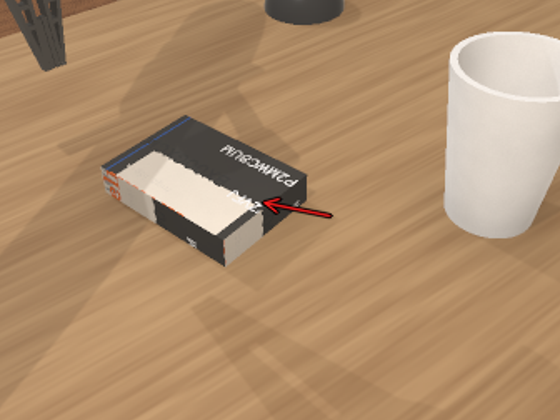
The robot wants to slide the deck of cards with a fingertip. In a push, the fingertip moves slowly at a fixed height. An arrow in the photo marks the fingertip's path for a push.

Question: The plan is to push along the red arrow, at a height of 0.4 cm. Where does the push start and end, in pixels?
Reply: From (330, 215) to (264, 202)

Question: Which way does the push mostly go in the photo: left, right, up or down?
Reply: left

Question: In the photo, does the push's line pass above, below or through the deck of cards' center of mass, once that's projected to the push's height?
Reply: Through it

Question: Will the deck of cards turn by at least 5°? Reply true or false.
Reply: false
